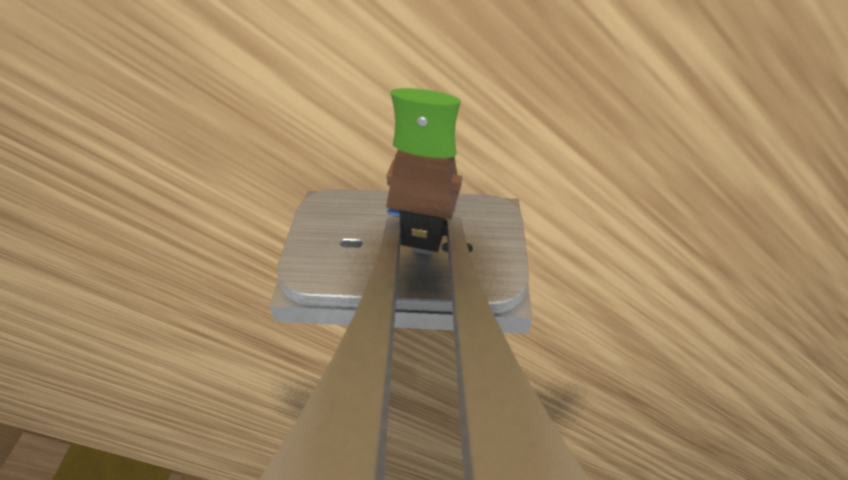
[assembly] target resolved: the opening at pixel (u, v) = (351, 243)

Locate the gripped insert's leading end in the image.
(422, 249)
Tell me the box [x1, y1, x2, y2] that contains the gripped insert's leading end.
[411, 245, 433, 254]
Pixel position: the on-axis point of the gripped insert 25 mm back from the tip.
(423, 188)
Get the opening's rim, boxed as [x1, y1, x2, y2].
[340, 239, 362, 247]
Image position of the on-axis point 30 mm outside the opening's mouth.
(339, 165)
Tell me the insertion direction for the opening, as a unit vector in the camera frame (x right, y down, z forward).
[0.00, 0.69, 0.73]
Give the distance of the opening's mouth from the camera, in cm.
15.5 cm
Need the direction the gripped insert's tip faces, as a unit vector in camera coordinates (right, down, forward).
[-0.01, 0.66, 0.75]
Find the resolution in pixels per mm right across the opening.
3.3
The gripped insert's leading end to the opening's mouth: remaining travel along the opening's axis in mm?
1.0 mm
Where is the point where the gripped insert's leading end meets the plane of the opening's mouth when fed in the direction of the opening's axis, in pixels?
(422, 252)
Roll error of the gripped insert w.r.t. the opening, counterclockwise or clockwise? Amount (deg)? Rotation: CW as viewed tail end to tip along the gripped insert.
10° clockwise
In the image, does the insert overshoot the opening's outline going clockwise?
Yes.
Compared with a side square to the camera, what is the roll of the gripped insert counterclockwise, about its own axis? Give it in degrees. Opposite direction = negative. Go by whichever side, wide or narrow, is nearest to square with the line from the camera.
-13
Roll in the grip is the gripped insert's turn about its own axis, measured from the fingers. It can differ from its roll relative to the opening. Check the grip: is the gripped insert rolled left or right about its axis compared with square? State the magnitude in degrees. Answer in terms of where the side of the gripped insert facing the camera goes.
14° left
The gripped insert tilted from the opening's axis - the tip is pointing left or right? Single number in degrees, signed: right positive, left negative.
-1
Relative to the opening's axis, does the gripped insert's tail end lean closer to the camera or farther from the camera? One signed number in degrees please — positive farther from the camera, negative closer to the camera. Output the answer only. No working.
-3
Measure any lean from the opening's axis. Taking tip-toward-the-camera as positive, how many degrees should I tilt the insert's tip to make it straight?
3 degrees
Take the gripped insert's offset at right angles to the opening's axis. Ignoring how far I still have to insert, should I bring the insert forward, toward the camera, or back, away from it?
I should bring it back.
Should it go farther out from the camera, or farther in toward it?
Farther out from the camera, 6.1 mm.
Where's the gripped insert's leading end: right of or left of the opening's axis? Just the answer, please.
right
